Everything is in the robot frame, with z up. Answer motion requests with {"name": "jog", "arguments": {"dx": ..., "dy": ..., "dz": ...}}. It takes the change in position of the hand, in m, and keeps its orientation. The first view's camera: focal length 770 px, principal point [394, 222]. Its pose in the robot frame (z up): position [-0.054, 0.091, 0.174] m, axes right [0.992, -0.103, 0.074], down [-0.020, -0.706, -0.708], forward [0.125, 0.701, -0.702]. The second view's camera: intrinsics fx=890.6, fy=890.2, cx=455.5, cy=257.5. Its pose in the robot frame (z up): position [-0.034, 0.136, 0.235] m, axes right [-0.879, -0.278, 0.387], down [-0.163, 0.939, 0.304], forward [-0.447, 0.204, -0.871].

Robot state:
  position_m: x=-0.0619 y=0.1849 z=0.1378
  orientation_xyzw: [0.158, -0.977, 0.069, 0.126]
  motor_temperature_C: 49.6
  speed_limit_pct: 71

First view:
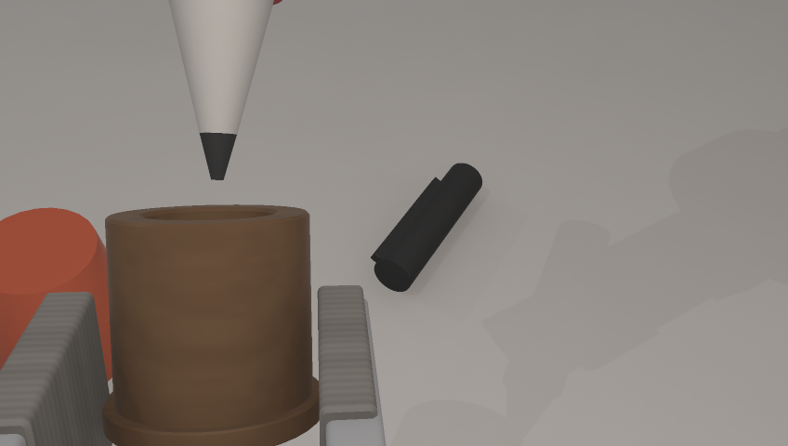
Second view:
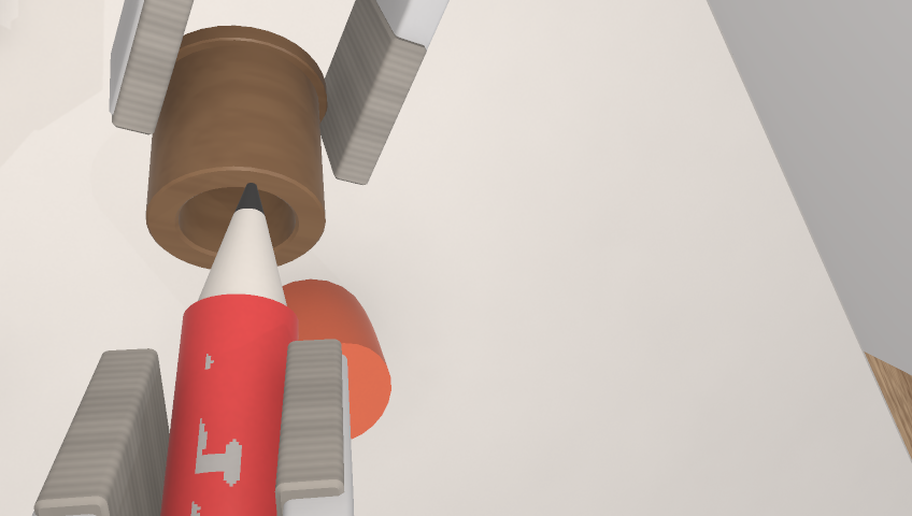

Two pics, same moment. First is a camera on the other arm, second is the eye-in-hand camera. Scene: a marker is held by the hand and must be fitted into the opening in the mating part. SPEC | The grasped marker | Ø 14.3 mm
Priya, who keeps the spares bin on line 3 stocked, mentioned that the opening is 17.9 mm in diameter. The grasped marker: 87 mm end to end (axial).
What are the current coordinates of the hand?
x=-0.0619 y=0.1849 z=0.1378
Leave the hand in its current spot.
{"name": "jog", "arguments": {"dx": 0.0000, "dy": 0.0000, "dz": 0.0000}}
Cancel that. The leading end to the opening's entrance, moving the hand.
{"name": "jog", "arguments": {"dx": -0.0028, "dy": 0.0094, "dz": -0.0144}}
